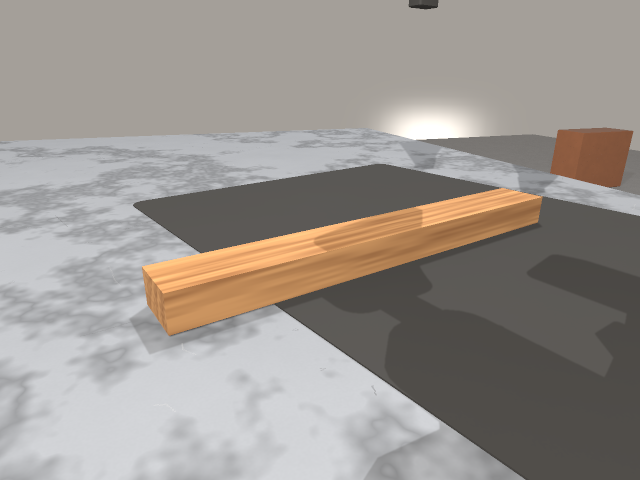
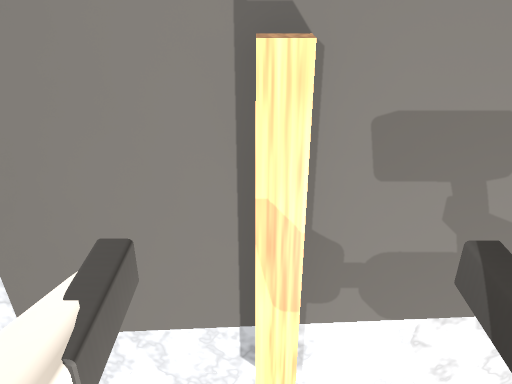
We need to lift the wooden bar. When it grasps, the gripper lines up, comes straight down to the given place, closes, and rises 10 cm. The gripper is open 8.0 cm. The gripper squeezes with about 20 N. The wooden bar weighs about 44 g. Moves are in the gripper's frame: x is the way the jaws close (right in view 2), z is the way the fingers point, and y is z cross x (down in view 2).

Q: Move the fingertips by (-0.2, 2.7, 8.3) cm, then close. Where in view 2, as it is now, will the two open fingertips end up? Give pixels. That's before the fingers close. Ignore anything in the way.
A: (186, 202) and (364, 202)

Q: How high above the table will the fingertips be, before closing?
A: 2.6 cm

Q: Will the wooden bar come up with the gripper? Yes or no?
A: No

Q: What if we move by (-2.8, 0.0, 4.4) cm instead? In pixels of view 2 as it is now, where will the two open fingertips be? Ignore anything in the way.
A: (87, 184) and (321, 185)

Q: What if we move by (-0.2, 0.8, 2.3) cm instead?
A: (153, 239) and (416, 240)

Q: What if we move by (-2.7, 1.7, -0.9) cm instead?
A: (25, 337) and (347, 339)

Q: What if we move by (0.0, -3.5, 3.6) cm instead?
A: (153, 86) and (432, 87)

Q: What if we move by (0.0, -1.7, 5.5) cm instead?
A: (171, 126) and (401, 127)

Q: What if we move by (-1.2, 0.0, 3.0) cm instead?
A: (124, 203) and (380, 204)

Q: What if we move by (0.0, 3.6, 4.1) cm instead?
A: (176, 275) and (392, 276)
